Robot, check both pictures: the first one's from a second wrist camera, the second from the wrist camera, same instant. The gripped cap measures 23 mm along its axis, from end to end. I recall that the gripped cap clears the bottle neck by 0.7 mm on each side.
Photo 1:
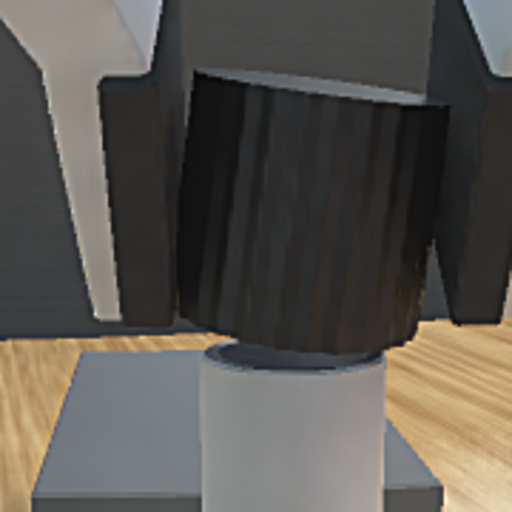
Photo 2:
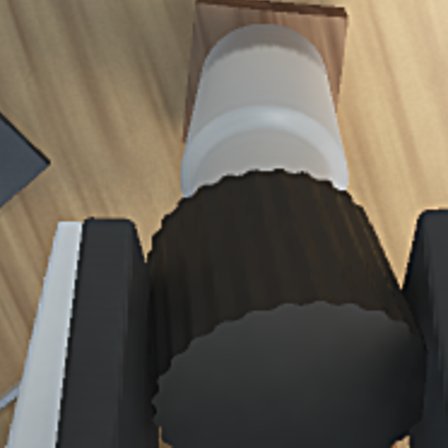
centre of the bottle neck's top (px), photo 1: [293, 351]
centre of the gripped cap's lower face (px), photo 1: [292, 313]
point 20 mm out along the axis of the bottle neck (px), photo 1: [294, 149]
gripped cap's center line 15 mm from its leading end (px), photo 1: [312, 165]
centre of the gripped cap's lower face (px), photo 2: [263, 262]
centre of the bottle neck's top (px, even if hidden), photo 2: [264, 259]
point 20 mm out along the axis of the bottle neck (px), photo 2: [263, 359]
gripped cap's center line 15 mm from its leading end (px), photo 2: [283, 349]
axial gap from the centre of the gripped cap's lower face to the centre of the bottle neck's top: 3.6 mm
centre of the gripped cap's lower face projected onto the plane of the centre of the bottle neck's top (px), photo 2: [263, 247]
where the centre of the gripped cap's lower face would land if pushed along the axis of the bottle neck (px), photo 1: [292, 348]
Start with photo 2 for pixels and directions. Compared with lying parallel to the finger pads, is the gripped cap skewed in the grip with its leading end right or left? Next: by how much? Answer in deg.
7° left
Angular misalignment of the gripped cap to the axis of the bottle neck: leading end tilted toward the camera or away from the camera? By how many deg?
6° toward
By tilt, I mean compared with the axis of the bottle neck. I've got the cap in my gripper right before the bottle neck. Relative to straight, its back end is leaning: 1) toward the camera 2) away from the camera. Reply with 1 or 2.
2
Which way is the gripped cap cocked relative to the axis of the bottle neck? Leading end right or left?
left
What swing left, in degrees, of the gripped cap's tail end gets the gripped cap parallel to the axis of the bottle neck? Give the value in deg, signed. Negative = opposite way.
+7
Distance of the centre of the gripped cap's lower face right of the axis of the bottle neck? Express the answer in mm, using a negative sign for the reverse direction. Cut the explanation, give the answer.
-0.1
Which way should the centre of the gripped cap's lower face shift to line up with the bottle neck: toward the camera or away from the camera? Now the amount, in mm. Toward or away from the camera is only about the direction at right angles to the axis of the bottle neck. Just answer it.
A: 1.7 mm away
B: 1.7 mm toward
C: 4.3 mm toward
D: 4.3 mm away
A
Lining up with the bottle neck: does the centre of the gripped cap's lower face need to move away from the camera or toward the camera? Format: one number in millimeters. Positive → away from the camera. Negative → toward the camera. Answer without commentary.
+1.7
